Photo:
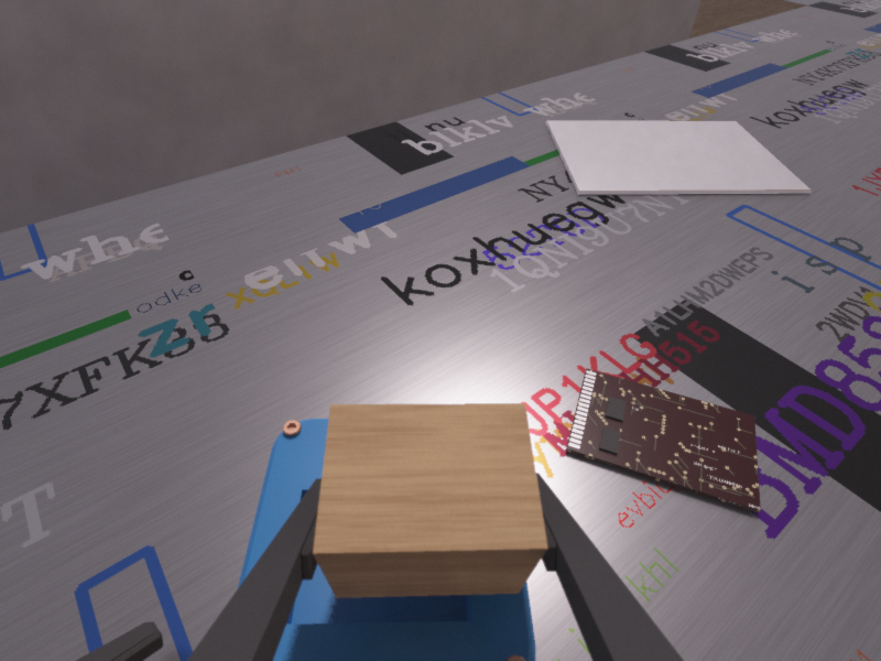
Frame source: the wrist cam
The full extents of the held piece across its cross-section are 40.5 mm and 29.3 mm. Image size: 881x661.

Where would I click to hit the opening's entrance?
(379, 549)
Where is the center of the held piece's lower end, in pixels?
(427, 528)
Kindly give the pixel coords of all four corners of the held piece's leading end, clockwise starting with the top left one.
(347, 471), (504, 469), (518, 593), (336, 598)
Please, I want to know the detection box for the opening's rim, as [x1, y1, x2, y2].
[277, 488, 471, 624]
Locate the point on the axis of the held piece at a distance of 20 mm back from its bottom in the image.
(428, 496)
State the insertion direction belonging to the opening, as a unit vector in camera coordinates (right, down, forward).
[-0.02, 0.71, 0.70]
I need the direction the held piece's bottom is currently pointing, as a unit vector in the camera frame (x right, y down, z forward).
[-0.04, 0.63, 0.78]
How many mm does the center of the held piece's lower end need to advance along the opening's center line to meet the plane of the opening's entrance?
12 mm
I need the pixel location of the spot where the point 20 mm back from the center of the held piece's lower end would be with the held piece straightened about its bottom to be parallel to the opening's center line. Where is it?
(427, 486)
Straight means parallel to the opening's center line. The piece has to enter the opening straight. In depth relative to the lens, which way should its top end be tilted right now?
Away from the lens
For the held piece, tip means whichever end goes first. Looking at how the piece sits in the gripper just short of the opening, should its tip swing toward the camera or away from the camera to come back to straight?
Its tip should swing 6.6° toward the camera.
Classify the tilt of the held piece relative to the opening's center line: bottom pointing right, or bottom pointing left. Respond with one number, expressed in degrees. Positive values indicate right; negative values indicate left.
-0.2
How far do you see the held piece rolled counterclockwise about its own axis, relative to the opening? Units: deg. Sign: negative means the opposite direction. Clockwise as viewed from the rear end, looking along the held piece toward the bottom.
0.7
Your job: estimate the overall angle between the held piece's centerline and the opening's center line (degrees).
6.6
